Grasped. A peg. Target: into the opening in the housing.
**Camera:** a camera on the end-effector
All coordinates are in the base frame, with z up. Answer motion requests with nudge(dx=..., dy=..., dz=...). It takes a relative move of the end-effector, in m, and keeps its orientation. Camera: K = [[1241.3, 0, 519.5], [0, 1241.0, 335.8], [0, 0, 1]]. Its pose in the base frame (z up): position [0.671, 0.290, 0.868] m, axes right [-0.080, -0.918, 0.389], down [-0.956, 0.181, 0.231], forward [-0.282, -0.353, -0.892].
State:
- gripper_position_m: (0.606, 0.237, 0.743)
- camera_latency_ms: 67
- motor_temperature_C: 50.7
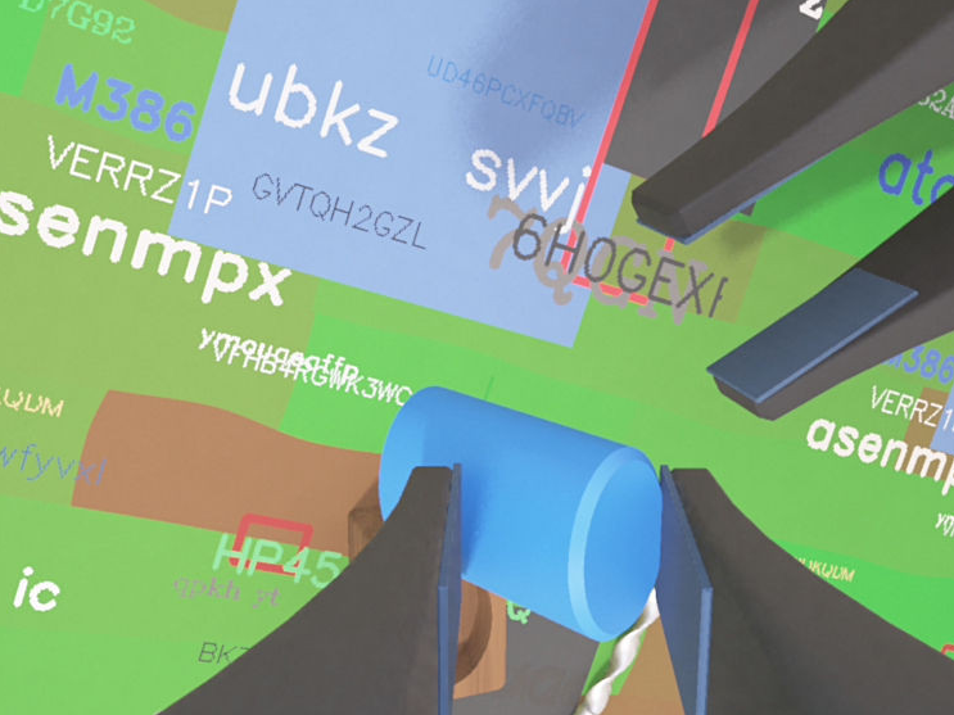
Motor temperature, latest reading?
50.7 C

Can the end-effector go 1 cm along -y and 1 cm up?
nudge(dx=0.000, dy=-0.010, dz=0.010)

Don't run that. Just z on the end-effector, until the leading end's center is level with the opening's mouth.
nudge(dx=0.000, dy=0.000, dz=-0.037)
